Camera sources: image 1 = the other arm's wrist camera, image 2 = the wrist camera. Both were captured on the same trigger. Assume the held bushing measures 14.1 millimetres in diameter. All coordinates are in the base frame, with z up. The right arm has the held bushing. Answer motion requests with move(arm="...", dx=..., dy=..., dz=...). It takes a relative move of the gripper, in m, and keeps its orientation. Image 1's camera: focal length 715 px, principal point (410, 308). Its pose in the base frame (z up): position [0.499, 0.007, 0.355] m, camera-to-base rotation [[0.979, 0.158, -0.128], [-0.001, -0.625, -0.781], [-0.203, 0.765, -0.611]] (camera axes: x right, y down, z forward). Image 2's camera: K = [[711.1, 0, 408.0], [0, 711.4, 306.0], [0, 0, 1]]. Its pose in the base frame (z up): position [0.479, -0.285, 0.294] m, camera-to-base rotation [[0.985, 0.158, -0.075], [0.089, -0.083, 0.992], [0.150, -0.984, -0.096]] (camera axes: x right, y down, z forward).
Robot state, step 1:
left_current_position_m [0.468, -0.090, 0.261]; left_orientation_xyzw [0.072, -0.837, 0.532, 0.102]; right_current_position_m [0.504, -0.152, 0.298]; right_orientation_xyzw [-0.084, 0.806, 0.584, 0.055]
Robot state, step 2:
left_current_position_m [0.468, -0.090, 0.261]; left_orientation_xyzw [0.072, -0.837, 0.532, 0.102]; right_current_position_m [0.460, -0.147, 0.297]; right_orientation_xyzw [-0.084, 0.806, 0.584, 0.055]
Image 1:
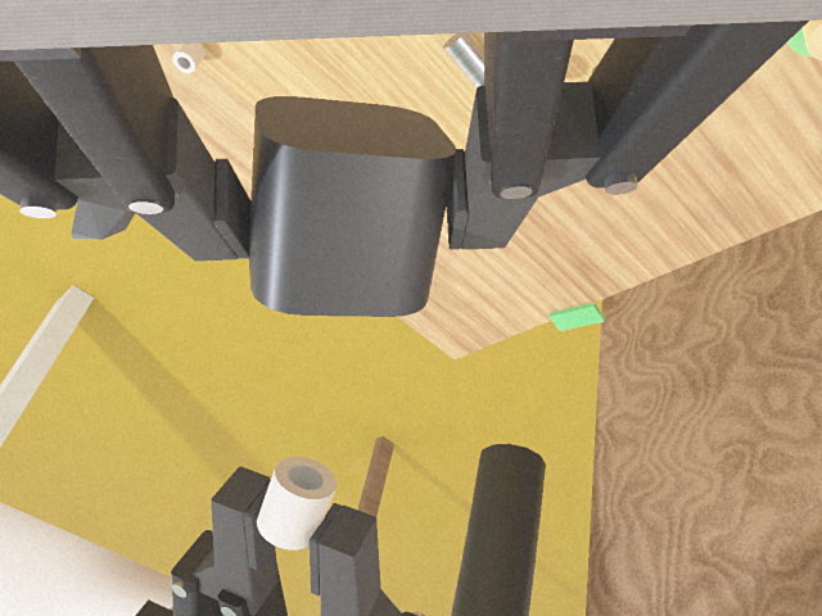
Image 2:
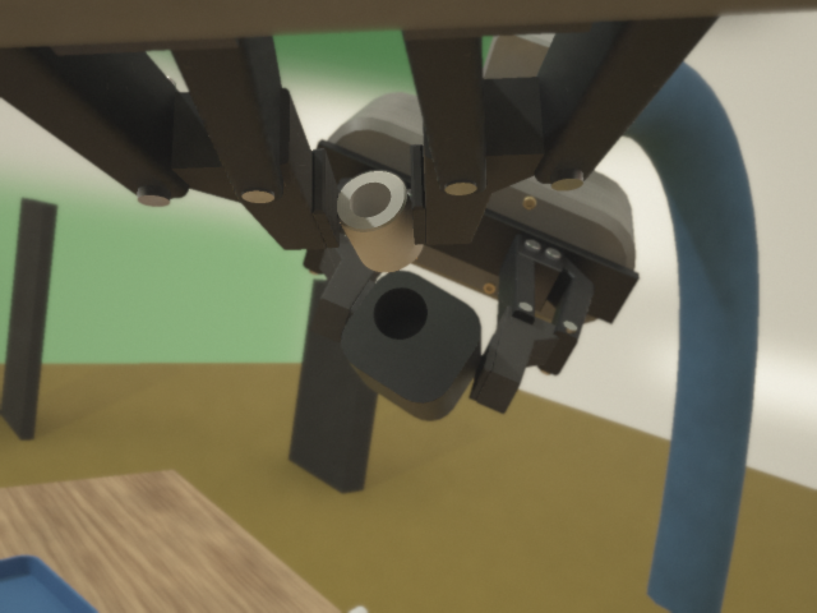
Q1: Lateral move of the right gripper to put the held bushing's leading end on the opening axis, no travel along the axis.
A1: move(arm="right", dx=-0.003, dy=0.000, dz=0.000)
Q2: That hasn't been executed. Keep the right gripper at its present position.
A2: move(arm="right", dx=0.000, dy=0.000, dz=0.000)
